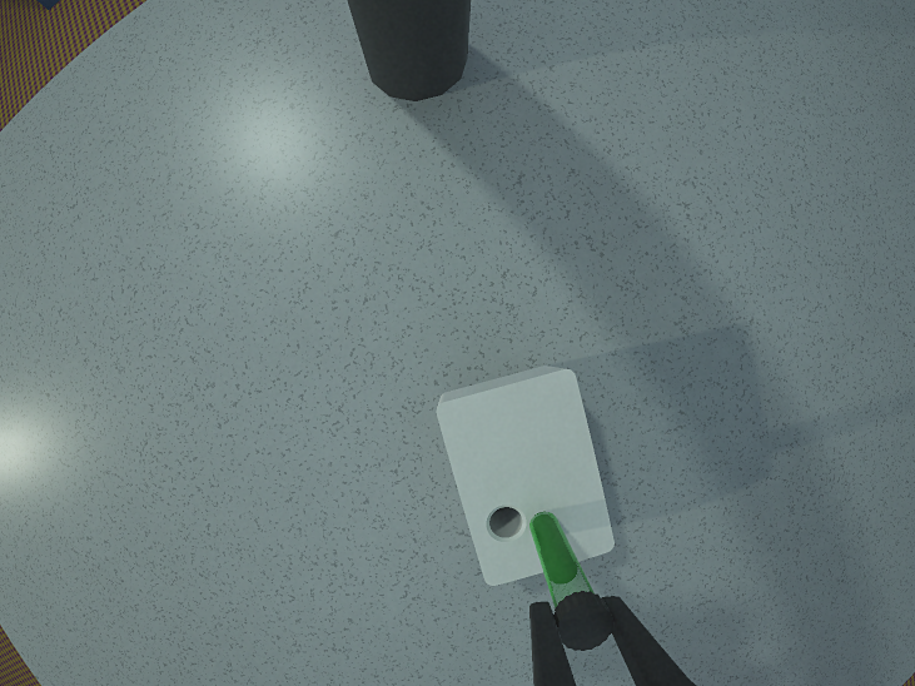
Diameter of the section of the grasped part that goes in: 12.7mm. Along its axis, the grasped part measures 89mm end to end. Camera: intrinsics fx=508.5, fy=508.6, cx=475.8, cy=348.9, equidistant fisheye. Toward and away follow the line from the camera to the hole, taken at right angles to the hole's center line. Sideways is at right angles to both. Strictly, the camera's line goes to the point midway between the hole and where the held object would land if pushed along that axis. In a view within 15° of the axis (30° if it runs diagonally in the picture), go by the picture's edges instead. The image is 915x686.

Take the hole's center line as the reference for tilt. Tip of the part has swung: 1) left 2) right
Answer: 2
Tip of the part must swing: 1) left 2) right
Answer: 1
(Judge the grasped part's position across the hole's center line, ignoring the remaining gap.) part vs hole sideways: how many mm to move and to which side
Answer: 14.8 mm, left
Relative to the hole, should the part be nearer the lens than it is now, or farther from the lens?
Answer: Nearer
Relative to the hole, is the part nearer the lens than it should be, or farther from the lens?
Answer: Farther
